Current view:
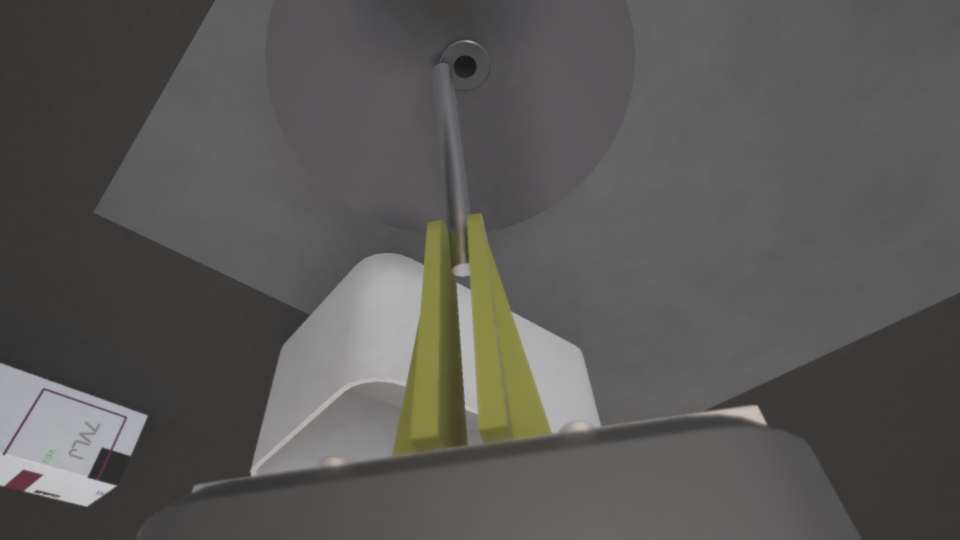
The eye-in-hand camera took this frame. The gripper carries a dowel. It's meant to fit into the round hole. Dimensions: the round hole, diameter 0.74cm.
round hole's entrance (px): x=465, y=66
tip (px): x=442, y=71
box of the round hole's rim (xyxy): [453, 55, 476, 78]
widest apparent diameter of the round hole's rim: 23 px
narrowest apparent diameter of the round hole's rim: 23 px
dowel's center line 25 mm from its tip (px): x=448, y=130
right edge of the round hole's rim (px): x=476, y=66
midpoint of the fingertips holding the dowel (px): x=460, y=231
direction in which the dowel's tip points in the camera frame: [-0.11, -0.87, 0.49]
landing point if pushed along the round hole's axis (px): x=442, y=70
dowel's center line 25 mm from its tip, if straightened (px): x=443, y=109
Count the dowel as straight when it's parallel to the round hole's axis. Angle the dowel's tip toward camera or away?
away
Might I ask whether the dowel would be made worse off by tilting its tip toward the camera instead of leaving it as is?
Yes
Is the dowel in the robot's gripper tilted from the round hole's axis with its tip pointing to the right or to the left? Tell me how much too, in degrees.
2 degrees left
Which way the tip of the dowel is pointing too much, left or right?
It points too much to the left.
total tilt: 16 degrees
